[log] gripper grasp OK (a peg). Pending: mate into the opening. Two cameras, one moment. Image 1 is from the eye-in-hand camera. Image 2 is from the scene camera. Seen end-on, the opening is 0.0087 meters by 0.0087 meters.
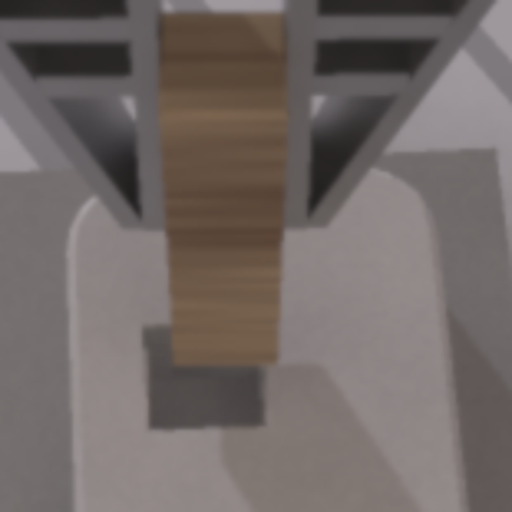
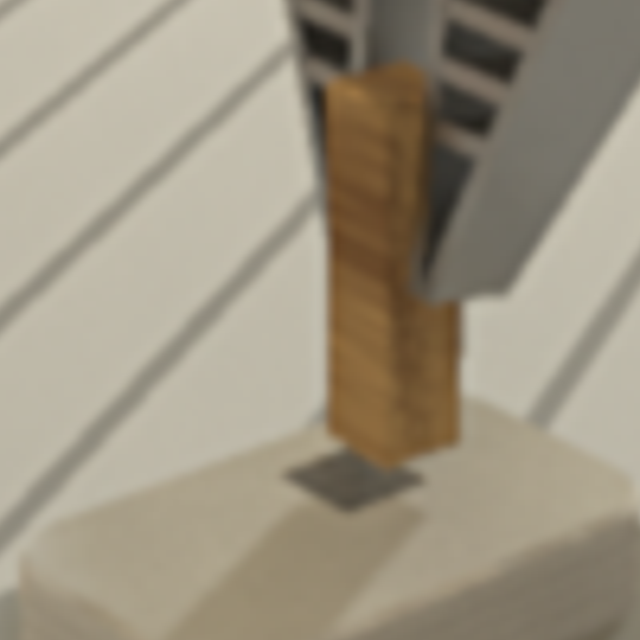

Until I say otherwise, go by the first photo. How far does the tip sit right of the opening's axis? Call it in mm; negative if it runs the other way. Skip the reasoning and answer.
1.6
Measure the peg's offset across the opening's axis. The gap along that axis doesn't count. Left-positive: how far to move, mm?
1.6 mm
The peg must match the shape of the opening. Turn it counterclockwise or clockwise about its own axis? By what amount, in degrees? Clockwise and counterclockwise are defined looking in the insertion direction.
counterclockwise, 3°
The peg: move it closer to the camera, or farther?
Closer
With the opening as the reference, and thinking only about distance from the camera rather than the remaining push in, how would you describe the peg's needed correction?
Closer to the camera
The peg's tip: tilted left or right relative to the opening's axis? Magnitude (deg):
0°
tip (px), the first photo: (225, 321)
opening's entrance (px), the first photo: (205, 375)
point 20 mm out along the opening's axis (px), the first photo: (200, 229)
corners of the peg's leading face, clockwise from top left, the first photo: (173, 276), (276, 275), (278, 366), (173, 367)
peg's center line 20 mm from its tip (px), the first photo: (224, 165)
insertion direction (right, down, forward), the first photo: [0.00, 0.37, 0.93]
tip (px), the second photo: (394, 441)
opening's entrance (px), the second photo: (354, 477)
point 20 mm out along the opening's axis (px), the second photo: (354, 250)
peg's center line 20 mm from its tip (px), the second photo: (395, 213)
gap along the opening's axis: 3.0 mm
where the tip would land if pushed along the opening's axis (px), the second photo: (394, 474)
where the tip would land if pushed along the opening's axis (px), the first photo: (225, 341)
